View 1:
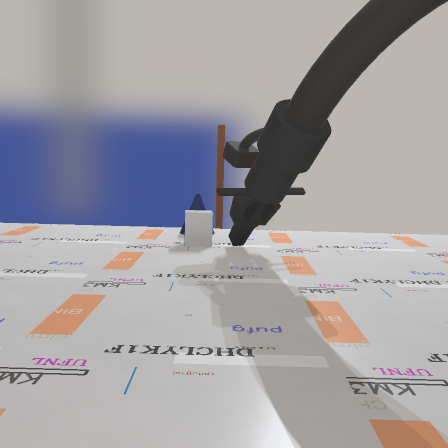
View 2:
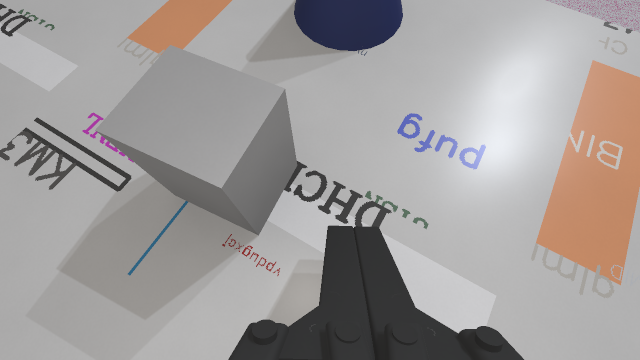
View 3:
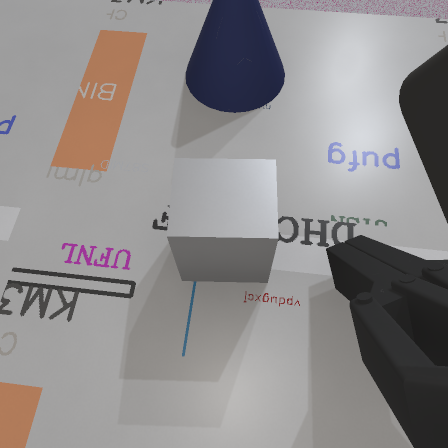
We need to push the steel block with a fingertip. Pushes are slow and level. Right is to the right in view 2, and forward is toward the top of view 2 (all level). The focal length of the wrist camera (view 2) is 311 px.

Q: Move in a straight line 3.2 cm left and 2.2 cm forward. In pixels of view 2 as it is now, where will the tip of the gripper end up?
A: (262, 192)

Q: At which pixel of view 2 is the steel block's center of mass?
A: (219, 151)

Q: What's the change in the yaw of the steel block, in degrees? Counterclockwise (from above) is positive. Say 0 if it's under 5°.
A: 0
